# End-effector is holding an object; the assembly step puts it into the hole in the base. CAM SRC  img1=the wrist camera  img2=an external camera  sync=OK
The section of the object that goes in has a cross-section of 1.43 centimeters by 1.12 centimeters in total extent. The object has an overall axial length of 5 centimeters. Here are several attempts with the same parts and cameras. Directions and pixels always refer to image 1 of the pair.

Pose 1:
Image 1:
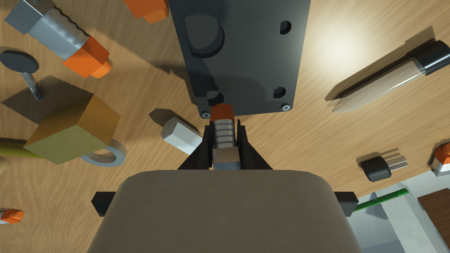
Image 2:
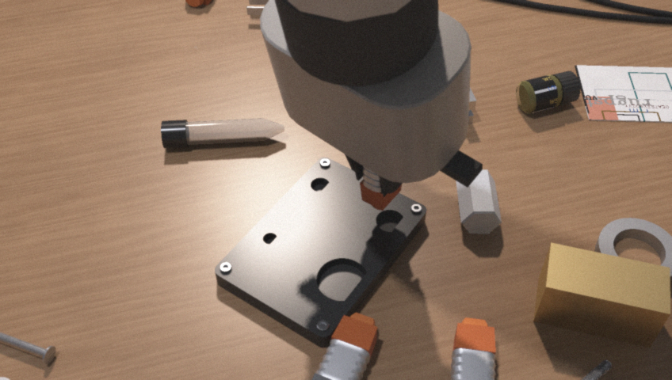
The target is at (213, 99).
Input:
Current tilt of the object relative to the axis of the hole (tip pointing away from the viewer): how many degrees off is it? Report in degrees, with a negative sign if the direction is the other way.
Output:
+1
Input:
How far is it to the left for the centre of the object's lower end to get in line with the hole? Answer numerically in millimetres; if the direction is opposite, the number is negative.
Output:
+5.8
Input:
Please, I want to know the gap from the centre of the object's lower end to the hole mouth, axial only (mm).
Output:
12.0

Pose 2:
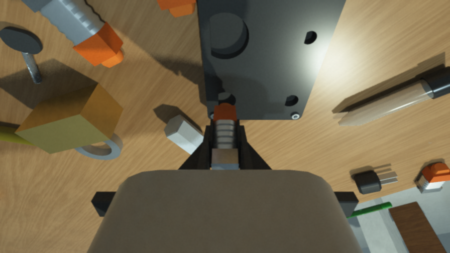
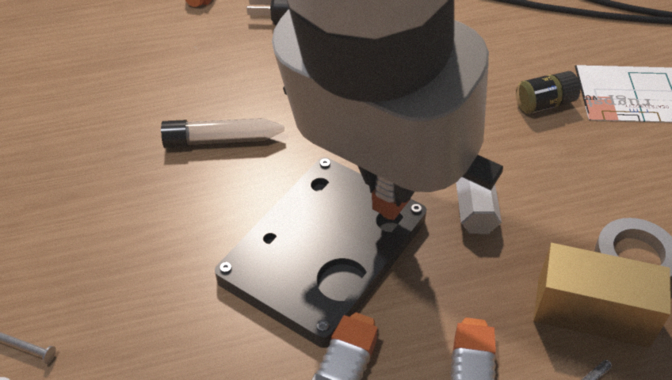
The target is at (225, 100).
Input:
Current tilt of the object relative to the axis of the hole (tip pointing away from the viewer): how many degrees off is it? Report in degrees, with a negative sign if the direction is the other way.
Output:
0
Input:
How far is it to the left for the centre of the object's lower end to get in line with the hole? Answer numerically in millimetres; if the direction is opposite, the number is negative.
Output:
0.0
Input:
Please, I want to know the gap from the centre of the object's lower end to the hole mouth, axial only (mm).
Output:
8.1

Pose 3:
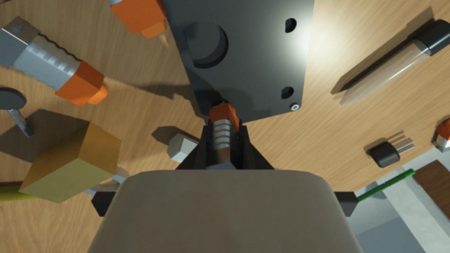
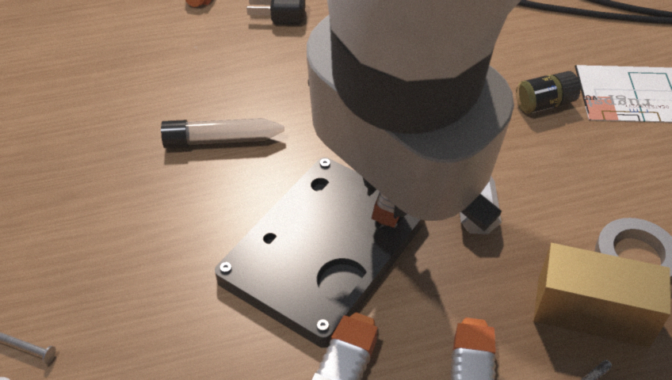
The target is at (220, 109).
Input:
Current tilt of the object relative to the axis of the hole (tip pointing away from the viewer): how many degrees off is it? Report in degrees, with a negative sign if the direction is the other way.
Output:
0
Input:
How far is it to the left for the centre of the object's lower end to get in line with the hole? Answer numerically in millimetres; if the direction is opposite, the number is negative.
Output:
+3.3
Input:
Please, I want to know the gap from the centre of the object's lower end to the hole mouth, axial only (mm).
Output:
0.9

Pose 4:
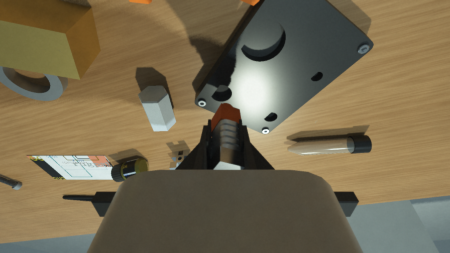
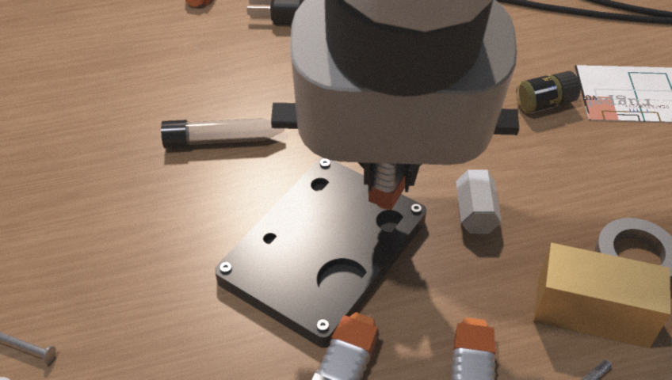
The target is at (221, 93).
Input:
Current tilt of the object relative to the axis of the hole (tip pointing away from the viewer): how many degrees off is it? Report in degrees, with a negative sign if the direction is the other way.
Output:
0
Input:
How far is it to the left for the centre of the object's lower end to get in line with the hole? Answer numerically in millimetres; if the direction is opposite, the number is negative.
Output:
+2.8
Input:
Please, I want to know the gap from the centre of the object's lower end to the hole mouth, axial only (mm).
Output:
13.8

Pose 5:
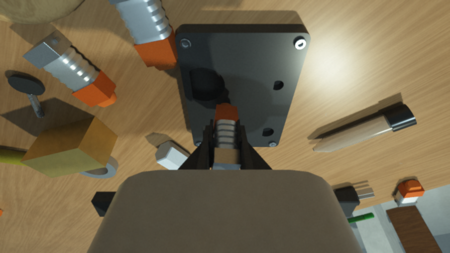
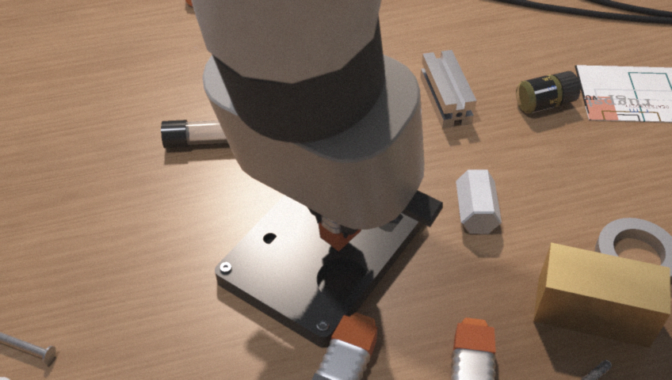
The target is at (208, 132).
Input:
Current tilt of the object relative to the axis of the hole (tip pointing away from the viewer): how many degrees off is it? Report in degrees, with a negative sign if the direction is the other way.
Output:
0
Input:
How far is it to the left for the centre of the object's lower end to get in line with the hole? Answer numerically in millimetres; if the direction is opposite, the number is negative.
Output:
+11.8
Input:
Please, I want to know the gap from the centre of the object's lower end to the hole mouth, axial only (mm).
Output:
2.8

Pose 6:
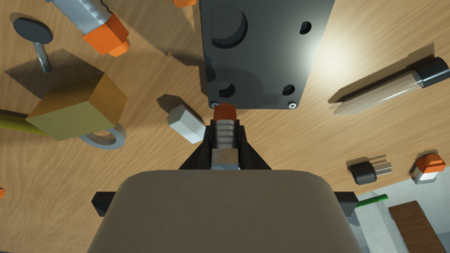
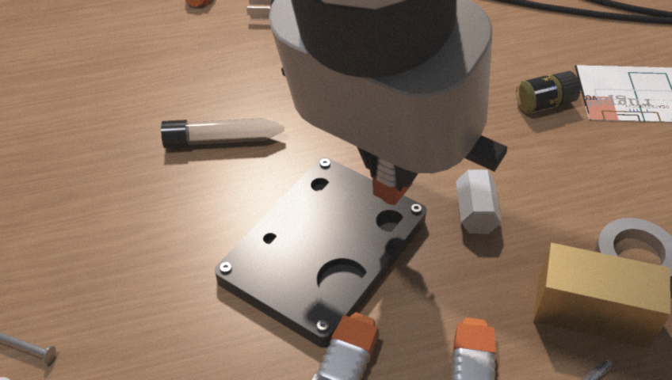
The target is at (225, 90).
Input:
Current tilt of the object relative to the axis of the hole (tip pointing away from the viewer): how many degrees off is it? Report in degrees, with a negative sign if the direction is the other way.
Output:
0
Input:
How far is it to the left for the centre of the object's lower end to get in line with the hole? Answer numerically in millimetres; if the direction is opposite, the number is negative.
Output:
0.0
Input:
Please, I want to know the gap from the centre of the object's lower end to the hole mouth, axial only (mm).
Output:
20.2
